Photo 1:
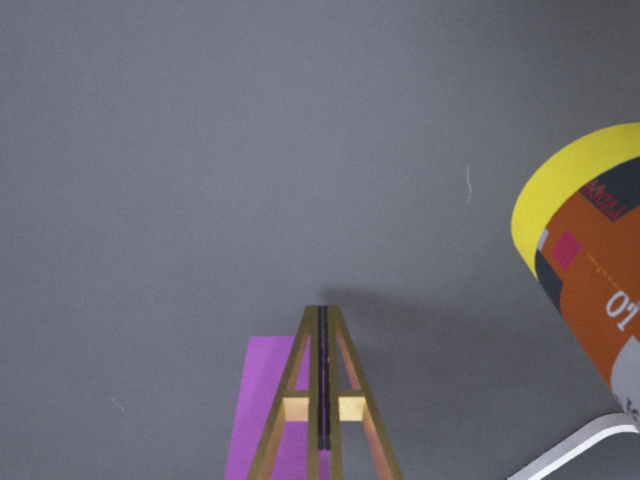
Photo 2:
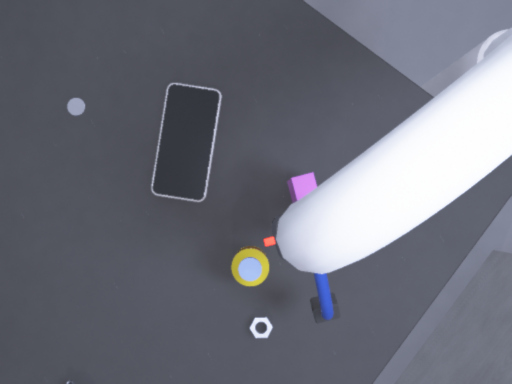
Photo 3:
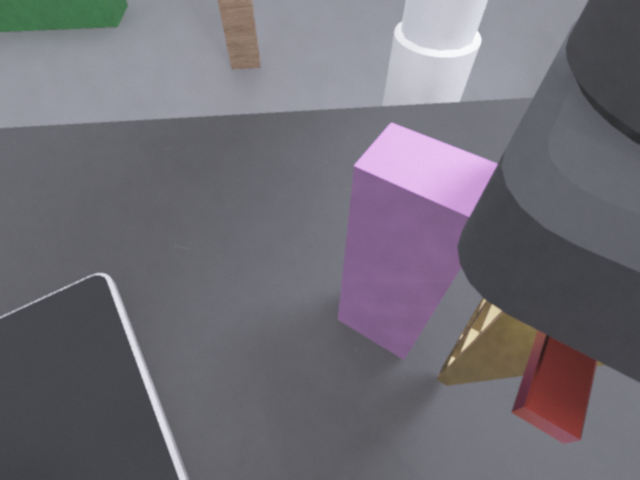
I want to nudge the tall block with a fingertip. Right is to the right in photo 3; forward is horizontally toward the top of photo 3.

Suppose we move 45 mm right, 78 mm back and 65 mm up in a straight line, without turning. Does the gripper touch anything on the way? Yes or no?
No
